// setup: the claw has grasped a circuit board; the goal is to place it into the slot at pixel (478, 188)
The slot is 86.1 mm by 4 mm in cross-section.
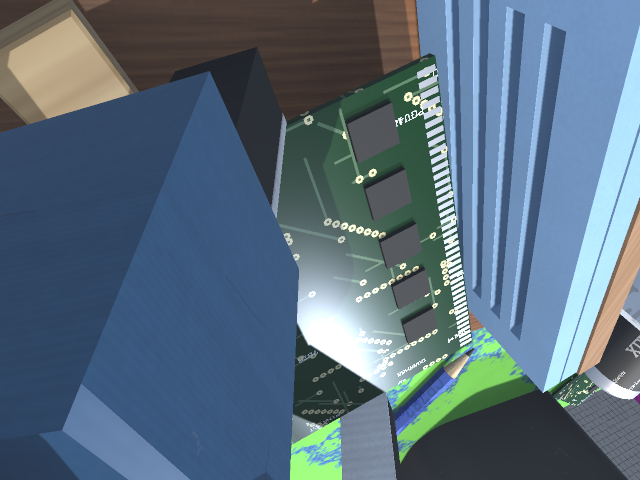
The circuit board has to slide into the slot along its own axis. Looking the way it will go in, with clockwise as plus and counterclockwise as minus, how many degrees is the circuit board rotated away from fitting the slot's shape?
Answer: -7°

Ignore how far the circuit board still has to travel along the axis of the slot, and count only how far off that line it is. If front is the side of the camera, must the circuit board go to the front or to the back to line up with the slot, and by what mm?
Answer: To the front, 1.6 mm.

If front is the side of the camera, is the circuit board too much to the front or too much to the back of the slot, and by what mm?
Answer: Too much to the back, 1.6 mm.

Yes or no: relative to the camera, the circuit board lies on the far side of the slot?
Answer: Yes

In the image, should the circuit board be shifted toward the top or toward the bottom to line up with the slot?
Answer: Toward the top

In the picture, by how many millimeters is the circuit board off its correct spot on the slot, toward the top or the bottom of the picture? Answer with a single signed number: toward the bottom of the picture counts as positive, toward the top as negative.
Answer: +6.4 mm
